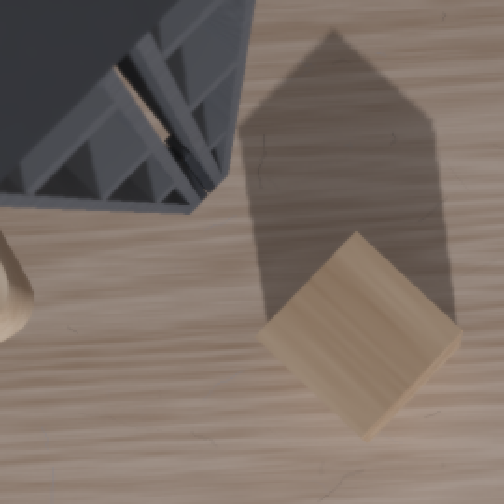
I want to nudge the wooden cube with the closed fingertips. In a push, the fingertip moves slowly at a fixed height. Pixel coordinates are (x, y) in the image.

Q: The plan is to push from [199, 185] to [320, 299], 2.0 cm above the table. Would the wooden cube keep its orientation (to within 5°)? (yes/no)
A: yes
